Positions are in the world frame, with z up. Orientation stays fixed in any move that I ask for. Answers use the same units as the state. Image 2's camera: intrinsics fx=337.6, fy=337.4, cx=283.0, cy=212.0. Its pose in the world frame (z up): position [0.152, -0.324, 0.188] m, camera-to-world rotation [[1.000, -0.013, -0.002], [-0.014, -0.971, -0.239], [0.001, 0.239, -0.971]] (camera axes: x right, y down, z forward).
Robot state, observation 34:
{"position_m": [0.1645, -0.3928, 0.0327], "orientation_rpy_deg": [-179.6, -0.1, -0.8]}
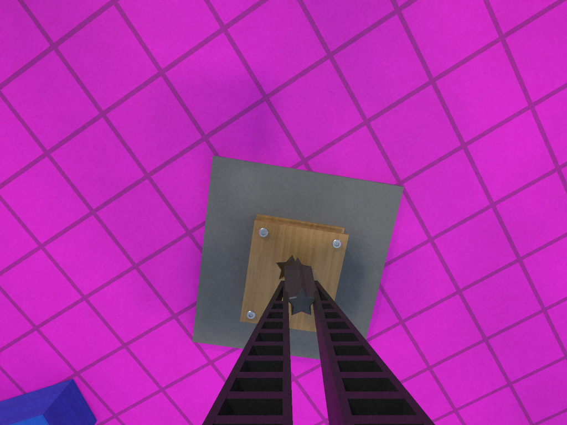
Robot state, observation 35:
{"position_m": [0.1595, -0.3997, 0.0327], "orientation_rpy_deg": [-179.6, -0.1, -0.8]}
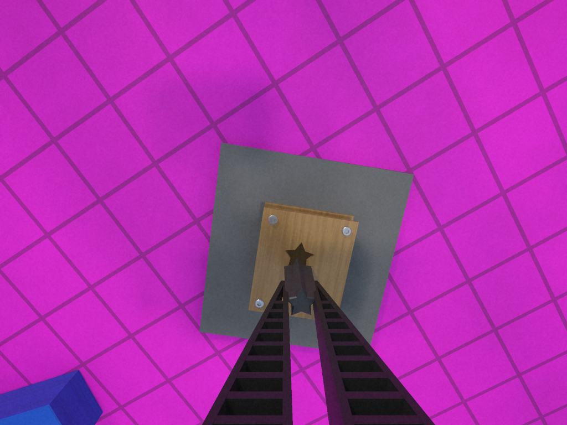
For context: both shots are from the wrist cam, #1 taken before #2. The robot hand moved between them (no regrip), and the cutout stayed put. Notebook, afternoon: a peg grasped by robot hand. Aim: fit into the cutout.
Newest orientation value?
[-179.6, -0.1, -0.8]
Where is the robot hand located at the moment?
[0.1595, -0.3997, 0.0327]
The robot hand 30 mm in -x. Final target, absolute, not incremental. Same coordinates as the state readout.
[0.1295, -0.3997, 0.0327]
